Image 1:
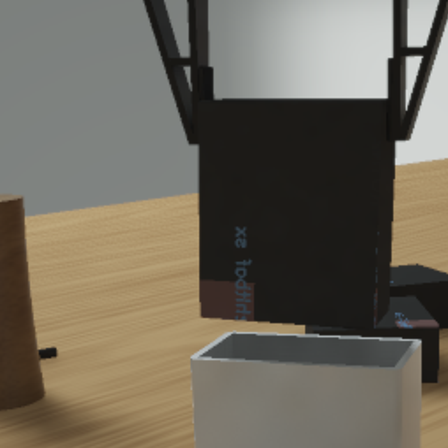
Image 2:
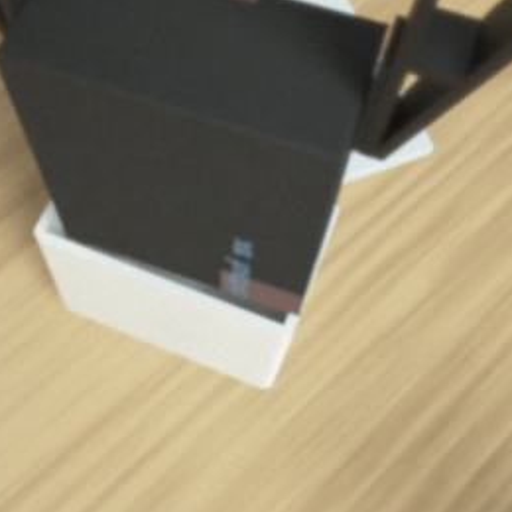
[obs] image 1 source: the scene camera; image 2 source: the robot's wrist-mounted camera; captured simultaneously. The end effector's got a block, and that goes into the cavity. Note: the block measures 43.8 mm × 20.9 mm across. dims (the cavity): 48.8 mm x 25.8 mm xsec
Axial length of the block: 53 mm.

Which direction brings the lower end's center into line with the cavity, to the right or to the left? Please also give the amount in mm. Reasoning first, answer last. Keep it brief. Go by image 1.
Lower end at (295,315), cavity at (307,349)
Gap along the axis ≈ 7.7 mm
Pushed straight in, it lands at (296,344)
Its miss has a component of 10.9 px to the left
Scale that way ≈ 3.97 px/mm
Offset = 10.9 / 3.97 = 2.7 mm
Final answer: 2.7 mm right
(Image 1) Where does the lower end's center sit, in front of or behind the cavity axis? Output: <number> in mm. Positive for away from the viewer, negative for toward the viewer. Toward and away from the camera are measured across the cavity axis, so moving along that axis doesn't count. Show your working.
Image 1: lower end at (295,315), cavity at (307,349)
Image 2: lower end at (200,226), cavity at (187,219)
Let g be the gap along the axis, d the offset away from image 1's camera, and s the offset to the right in image 1
s ≈ -2.8 mm
In image 1 it looks 8.7 mm out along the axis: 0.97 g + 0.25 d = 8.7
In image 2 it looks -1.2 mm out along the axis: 0.43 g - 0.9 d + 0.09 s = -1.2
Solving: g = 7.7 mm, d = 4.8 mm
Final answer: 4.8
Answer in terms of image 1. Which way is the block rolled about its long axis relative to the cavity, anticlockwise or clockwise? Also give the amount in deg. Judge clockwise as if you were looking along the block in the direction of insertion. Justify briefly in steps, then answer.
Across its lower end, its midline runs from (215,309) to (379,320)
Matched to the cavity, that would run from (216,309) to (379,321)
So it's rolled about 2° anticlockwise
Final answer: 2° anticlockwise
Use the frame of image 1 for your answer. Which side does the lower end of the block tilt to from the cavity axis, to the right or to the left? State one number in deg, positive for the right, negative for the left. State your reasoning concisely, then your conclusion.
Lower end at (295,315)
50 mm back along its center line: (298,112)
If it were straight, that would be at (290,112)
The difference has a component of 8.1 px to the right
At about 4.19 px/mm, that's 8.1 / 4.19 = 1.9 mm
Its top leans asin(1.9 / 50) = 2° that way, so its lower end points to the left
Final answer: -2
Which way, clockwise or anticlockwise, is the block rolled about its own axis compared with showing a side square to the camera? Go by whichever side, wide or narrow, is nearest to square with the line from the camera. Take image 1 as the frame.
clockwise
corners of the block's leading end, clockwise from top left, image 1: (202,317), (227,301), (386,312), (372,330)
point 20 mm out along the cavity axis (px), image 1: (305,270)
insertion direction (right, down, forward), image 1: [0.05, 0.96, 0.27]
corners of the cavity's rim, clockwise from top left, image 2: (102,125), (328,208), (284,326), (44,231)
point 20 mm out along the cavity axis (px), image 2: (188,169)
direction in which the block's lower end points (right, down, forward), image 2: [0.02, 0.44, 0.90]
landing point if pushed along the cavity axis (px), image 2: (199,243)
